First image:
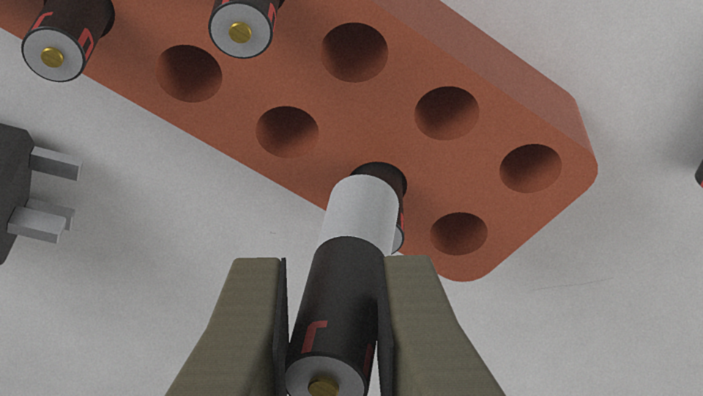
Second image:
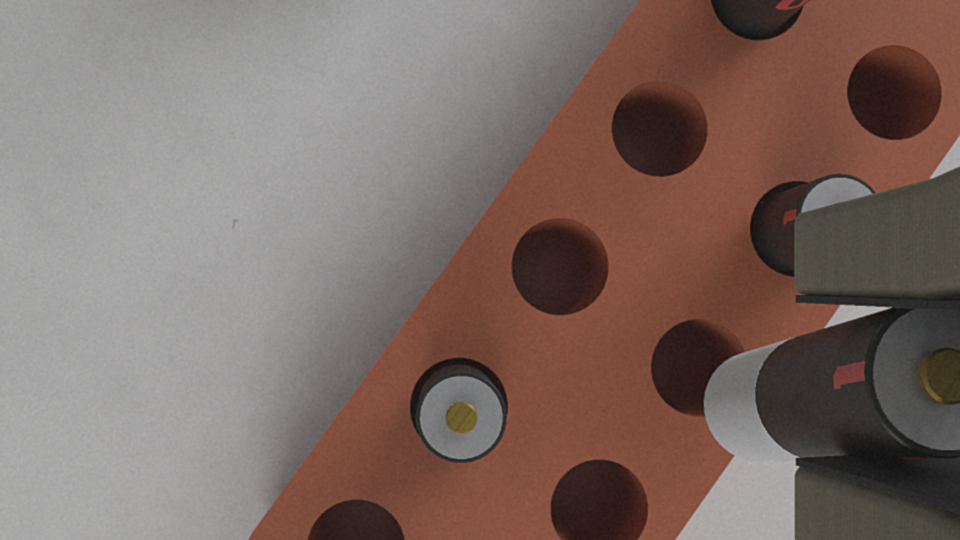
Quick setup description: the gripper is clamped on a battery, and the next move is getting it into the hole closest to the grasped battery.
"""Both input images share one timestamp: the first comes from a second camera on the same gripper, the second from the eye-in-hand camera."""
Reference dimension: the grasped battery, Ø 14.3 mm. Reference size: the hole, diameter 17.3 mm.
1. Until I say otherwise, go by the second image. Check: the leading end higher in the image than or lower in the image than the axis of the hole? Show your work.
Leading end at (756, 406), hole at (699, 367)
Gap along the axis ≈ 53.3 mm
Pushed straight in, it lands at (674, 384)
Its miss has a component of 16.4 px down in the image
Scale that way ≈ 5.68 px/mm
Offset = 16.4 / 5.68 = 2.9 mm
Answer: lower
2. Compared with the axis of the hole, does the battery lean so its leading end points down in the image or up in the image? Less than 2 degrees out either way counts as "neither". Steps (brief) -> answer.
Leading end at (756, 406)
50 mm back along its center line: (943, 376)
If it were straight, that would be at (911, 448)
The difference has a component of 71.3 px up in the image
At about 11.39 px/mm, that's 71.3 / 11.39 = 6.3 mm
Its rear end leans asin(6.3 / 50) = 7° that way, so its leading end points down in the image
Answer: down
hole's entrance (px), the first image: (354, 53)
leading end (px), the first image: (364, 202)
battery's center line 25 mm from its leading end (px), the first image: (346, 281)
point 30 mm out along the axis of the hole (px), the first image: (352, 120)
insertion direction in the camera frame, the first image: [0.02, -0.63, 0.77]
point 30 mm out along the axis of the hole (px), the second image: (743, 375)
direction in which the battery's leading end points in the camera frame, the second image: [-0.10, 0.17, 0.98]
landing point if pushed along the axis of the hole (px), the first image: (365, 68)
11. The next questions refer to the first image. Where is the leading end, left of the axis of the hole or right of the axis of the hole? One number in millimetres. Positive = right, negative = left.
+2.9
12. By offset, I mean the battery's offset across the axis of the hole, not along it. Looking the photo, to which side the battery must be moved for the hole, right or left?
Left
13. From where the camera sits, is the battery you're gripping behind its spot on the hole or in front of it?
Behind
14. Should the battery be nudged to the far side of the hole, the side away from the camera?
No
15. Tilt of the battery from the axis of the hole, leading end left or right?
right
